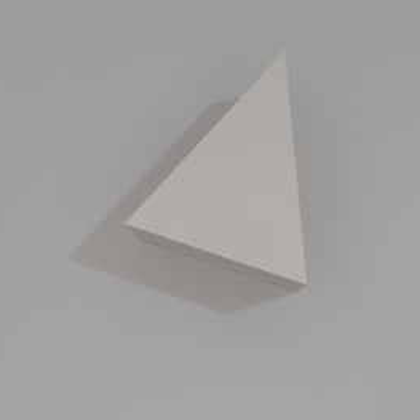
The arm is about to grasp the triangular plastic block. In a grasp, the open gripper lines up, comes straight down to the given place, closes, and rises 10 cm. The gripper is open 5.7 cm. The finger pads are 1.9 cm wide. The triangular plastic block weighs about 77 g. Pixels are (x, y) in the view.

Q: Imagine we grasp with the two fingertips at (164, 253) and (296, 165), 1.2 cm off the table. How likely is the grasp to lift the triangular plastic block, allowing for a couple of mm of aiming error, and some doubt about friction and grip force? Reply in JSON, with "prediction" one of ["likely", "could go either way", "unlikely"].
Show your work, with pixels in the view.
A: Way in: a finger hits the triangular plastic block at (291, 120).
Answer: {"prediction": "unlikely"}
